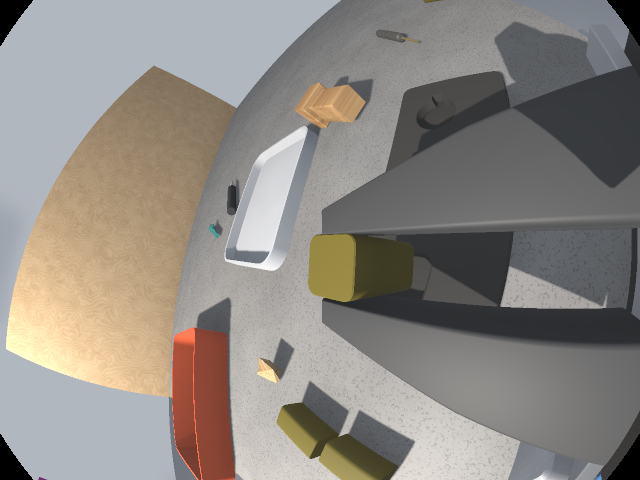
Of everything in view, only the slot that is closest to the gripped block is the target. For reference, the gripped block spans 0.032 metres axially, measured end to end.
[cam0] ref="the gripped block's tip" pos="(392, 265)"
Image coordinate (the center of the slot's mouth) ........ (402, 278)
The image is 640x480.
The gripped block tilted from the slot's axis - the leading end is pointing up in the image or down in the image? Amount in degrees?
up, 13°

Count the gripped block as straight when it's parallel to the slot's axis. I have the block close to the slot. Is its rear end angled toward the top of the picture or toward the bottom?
Bottom

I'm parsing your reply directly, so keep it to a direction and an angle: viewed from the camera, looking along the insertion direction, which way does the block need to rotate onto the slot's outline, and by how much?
clockwise 8°

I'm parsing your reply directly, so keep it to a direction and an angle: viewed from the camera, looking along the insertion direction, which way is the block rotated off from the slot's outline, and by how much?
counterclockwise 8°

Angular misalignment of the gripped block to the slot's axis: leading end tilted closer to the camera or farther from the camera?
farther

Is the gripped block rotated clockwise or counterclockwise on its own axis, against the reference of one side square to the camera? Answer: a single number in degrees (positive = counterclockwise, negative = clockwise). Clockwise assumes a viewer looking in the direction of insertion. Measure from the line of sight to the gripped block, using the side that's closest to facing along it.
-4
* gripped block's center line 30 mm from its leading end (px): (335, 266)
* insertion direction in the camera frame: [0.72, 0.31, 0.62]
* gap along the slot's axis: 11.4 mm
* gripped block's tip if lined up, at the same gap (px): (388, 272)
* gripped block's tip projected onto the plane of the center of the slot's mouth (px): (406, 271)
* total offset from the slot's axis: 3.1 mm
